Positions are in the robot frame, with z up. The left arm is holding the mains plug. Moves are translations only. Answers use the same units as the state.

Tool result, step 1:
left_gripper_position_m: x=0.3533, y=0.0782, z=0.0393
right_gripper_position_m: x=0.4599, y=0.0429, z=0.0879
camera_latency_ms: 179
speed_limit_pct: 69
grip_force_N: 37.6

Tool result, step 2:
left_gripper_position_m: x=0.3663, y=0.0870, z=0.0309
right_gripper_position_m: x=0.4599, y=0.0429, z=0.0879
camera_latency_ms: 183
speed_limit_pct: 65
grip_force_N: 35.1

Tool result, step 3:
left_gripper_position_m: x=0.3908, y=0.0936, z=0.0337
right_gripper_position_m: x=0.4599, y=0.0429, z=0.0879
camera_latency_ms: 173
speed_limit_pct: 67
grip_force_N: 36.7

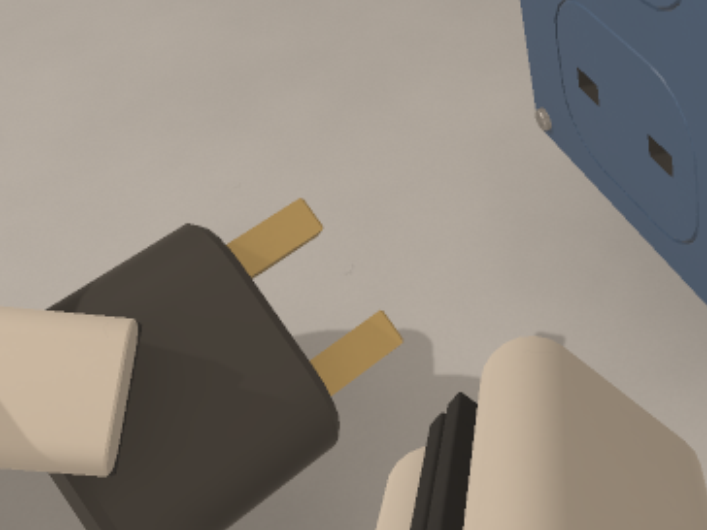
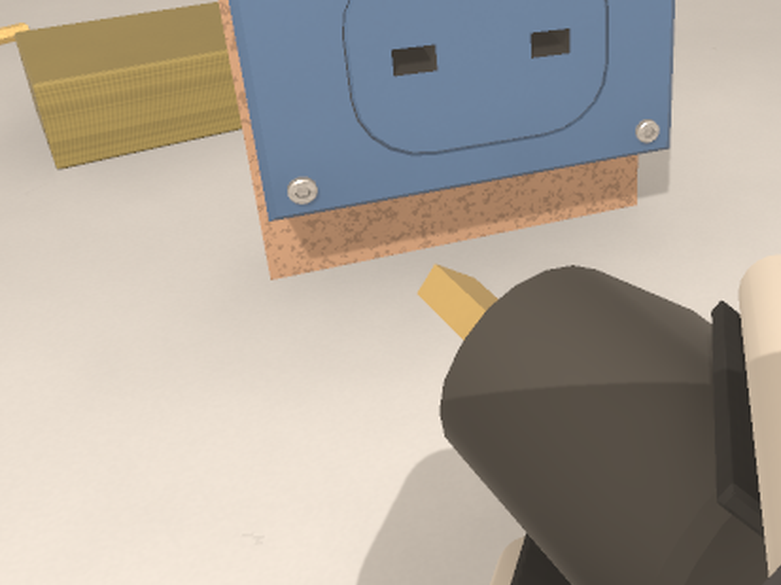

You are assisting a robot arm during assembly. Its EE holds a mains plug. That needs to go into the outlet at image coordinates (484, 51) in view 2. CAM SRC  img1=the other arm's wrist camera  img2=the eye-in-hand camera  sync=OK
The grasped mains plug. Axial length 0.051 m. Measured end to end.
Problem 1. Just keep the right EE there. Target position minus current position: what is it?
x=0.0000, y=0.0000, z=0.0000
